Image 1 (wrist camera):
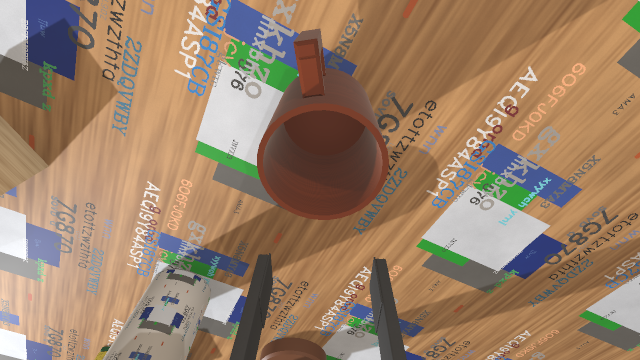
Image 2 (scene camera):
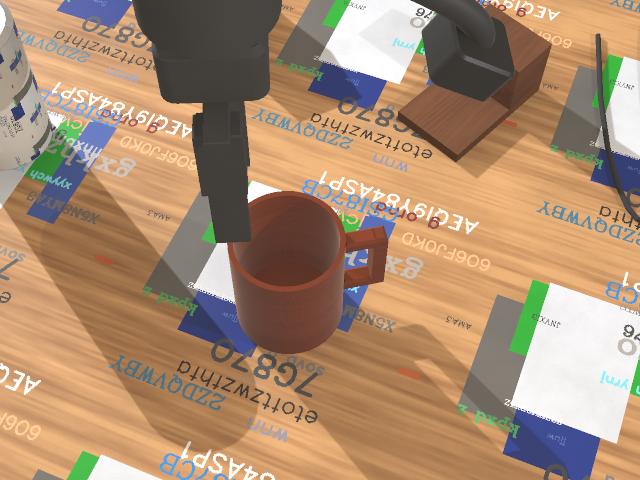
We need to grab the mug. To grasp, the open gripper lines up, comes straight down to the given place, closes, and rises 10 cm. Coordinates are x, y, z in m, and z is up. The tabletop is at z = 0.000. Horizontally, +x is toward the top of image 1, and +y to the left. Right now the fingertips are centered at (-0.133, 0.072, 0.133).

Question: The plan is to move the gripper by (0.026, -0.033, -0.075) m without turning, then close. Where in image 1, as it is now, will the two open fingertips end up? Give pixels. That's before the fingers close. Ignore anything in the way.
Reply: (338, 150) and (412, 152)

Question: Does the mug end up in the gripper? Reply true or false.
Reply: true

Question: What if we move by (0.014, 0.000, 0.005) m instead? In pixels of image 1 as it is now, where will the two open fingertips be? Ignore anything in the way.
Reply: (267, 254) and (375, 258)

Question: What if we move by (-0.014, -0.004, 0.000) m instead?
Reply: (281, 289) and (376, 292)
